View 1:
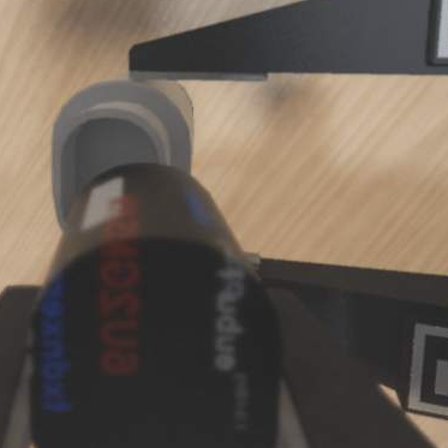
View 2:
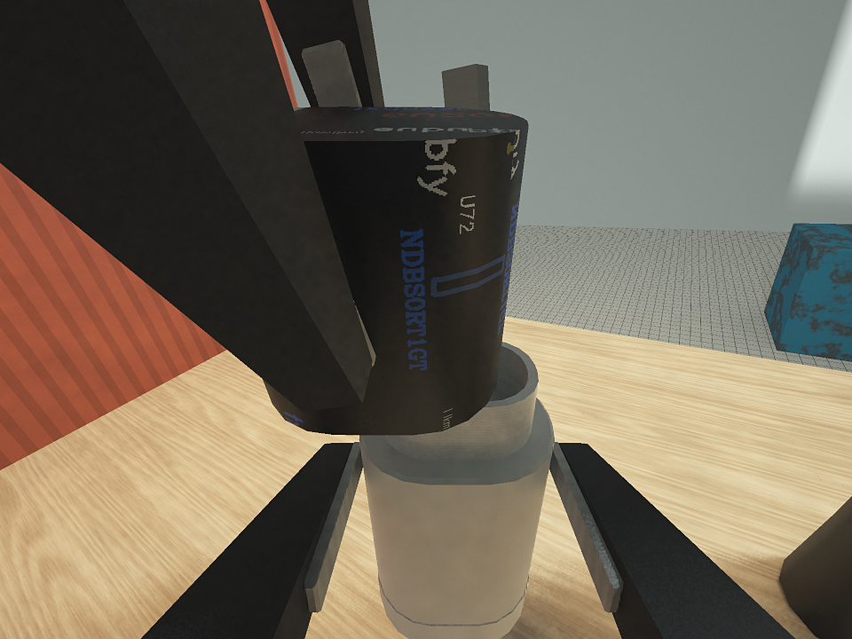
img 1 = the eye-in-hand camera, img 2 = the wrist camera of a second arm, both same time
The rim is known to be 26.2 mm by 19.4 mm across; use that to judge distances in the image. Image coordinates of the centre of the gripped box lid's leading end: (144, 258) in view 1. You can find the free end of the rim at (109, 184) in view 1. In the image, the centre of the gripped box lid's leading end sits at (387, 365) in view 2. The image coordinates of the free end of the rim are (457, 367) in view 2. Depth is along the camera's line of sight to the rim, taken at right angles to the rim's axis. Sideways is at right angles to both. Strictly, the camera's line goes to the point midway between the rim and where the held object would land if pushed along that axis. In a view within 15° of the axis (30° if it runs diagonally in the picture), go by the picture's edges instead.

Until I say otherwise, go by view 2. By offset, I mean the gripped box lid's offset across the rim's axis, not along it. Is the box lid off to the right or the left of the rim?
It's off to the left.
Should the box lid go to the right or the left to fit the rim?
It should go to the right.
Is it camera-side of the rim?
Yes.
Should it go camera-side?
No.
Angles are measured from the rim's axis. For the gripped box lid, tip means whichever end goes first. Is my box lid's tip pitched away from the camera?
Yes.
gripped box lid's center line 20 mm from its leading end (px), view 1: (149, 327)
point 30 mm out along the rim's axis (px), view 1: (61, 256)
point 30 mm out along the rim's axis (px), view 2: (461, 174)
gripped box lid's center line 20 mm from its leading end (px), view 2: (372, 232)
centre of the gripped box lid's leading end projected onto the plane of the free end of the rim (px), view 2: (389, 393)
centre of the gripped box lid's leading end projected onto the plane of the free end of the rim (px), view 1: (147, 245)
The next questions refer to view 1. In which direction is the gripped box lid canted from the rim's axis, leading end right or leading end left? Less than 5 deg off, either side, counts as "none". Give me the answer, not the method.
left
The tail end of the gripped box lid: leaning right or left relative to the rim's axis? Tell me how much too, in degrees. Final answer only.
7.1 deg right
